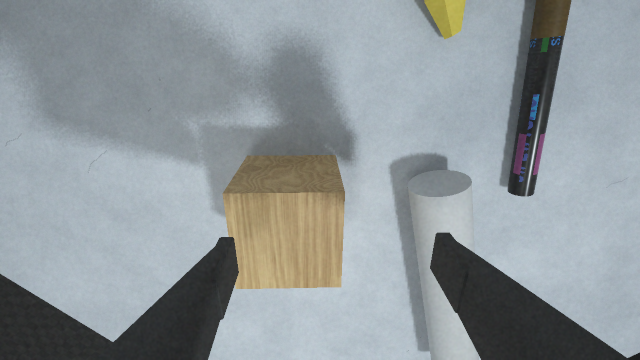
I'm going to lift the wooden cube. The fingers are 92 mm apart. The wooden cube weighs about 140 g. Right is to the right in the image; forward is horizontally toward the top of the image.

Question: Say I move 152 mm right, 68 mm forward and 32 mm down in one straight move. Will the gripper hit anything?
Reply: No

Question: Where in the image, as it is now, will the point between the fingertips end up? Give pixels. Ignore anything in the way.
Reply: (638, 94)

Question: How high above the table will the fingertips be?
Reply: 49 mm
